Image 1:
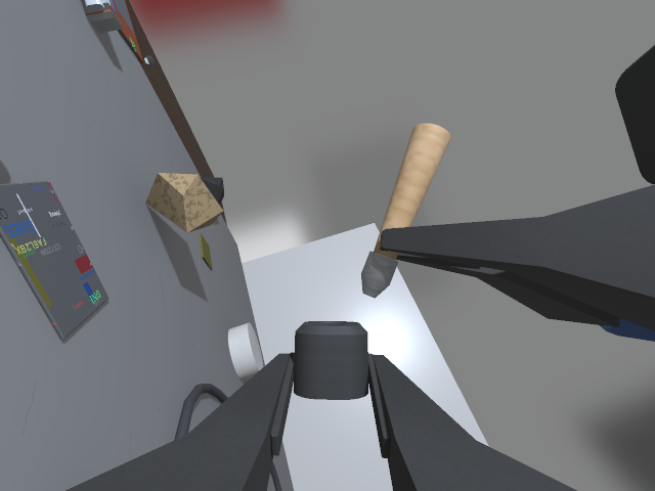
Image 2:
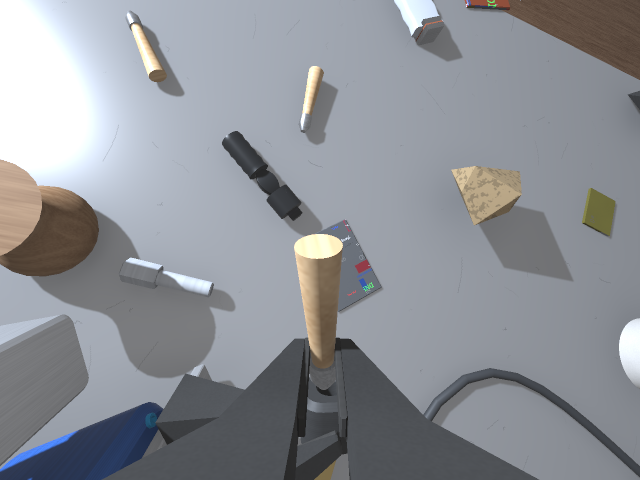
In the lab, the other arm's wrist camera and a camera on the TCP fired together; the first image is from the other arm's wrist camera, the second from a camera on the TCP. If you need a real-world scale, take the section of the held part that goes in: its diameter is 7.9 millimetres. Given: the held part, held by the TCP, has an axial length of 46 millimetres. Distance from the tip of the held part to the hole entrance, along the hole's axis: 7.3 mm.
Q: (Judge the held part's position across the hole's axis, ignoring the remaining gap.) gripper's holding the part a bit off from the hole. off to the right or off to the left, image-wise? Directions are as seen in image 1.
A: to the right
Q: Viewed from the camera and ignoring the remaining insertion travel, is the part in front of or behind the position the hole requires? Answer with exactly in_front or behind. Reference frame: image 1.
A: in_front
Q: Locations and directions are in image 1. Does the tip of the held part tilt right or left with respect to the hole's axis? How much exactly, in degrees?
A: Left, 22 degrees
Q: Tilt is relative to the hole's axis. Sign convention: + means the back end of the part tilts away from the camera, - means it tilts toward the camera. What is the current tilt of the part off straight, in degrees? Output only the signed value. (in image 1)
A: -3
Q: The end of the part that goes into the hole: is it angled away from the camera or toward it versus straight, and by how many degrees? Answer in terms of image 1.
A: Away from the camera, 3°
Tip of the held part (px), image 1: [368, 295]
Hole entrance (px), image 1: [331, 323]
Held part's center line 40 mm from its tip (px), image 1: [423, 156]
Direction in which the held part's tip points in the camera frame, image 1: [-0.37, 0.92, -0.08]
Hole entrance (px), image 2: [330, 386]
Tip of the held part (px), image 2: [323, 384]
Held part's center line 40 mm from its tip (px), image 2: [319, 270]
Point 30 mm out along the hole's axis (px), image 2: [330, 297]
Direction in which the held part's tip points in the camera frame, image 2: [0.03, 0.87, 0.49]
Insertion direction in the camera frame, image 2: [0.00, 0.99, 0.13]
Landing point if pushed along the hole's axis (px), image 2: [323, 407]
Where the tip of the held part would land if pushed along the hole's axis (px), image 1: [369, 324]
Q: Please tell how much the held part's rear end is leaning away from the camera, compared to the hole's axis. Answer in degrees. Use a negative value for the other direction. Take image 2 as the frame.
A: -22
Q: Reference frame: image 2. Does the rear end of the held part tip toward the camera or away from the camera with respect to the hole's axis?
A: Toward
